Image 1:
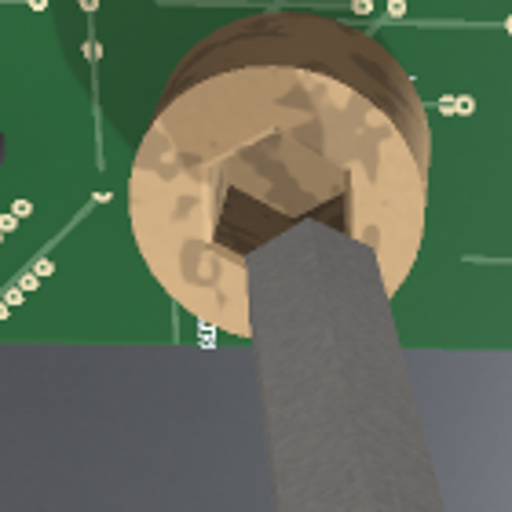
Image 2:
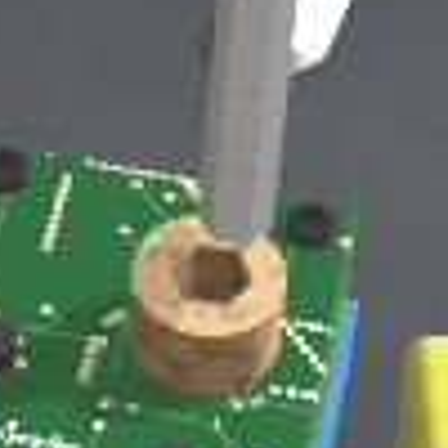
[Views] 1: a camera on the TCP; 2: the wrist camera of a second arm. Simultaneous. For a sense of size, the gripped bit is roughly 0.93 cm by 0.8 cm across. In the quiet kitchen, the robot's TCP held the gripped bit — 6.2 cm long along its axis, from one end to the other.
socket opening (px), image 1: (277,208)
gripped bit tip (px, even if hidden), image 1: (310,282)
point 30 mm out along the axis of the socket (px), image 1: (227,407)
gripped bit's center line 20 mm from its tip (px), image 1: (338,419)
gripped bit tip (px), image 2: (234,224)
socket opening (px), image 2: (209,274)
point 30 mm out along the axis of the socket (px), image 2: (222,113)
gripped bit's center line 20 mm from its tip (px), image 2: (247,98)
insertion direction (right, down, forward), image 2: [-0.04, 0.66, 0.75]
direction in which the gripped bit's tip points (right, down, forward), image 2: [-0.06, 0.76, 0.64]
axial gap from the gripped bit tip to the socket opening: 7 mm
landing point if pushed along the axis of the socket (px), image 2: (231,260)
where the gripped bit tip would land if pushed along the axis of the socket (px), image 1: (319,240)
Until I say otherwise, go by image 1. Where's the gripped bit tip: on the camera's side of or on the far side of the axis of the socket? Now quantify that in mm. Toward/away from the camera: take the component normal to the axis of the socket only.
2 mm to the far side
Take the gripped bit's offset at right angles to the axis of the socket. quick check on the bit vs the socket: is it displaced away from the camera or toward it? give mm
away from the camera, 2 mm
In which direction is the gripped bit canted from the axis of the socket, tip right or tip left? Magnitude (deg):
8.4 degrees left
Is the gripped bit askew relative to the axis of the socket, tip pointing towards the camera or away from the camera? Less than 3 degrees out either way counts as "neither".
neither
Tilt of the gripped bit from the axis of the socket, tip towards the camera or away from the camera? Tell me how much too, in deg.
2.3 degrees away
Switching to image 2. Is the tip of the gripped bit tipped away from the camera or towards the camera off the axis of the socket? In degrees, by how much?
8.6 degrees towards
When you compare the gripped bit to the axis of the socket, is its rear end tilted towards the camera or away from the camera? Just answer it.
away
